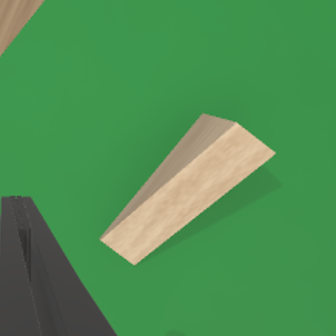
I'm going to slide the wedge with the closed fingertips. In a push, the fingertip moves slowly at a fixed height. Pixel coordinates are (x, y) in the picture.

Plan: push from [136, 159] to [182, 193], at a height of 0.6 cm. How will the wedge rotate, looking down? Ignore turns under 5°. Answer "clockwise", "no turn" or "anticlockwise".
anticlockwise

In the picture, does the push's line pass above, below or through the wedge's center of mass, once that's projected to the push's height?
Below it

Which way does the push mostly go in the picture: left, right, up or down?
right
